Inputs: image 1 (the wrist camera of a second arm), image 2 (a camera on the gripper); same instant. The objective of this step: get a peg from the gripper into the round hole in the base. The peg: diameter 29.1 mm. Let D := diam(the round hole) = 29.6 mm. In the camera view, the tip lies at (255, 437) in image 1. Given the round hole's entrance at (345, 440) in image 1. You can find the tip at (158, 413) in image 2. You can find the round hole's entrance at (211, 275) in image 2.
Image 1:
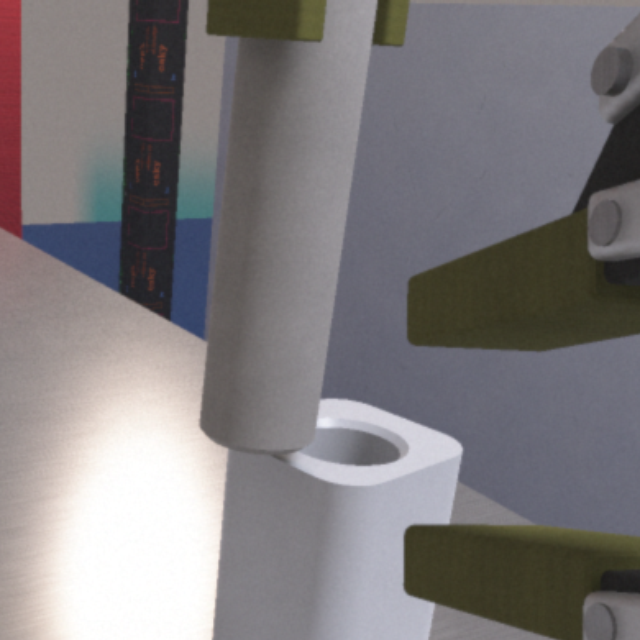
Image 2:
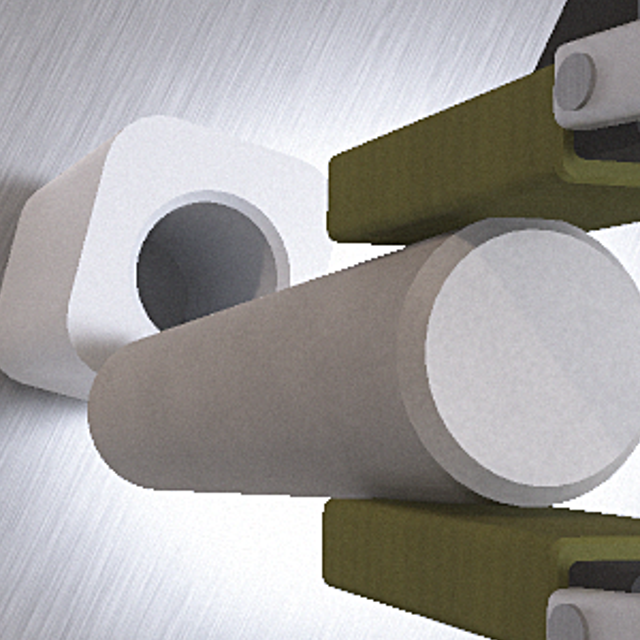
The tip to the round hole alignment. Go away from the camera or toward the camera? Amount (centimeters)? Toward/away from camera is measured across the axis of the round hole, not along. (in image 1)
1.87 cm away

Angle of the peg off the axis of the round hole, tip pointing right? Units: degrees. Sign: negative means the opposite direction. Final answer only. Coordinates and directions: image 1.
-1

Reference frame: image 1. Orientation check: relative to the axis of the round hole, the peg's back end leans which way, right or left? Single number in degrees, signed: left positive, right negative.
-1

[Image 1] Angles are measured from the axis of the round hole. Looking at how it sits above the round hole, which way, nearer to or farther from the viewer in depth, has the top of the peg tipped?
Away from the viewer

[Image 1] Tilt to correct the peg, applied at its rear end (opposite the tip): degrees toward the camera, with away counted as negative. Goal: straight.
3°

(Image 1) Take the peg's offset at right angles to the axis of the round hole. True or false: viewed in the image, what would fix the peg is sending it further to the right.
True

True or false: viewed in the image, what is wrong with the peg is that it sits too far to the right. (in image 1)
False

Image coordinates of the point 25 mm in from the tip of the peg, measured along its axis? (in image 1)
(267, 340)

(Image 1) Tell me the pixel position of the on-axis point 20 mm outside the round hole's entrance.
(355, 369)

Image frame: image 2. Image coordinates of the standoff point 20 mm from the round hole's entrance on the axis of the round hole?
(250, 265)

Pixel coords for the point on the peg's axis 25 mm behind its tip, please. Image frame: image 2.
(204, 406)

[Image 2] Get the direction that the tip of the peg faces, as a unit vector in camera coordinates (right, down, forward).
[-0.22, 0.06, 0.97]

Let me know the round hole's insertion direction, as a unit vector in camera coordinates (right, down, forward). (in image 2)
[-0.22, 0.01, 0.97]

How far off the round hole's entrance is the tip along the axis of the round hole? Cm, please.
0.54 cm

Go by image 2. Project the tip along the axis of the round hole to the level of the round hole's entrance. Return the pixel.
(149, 413)

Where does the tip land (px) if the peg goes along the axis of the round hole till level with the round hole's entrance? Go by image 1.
(253, 457)

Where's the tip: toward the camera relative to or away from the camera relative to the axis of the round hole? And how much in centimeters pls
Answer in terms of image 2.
1.59 cm toward
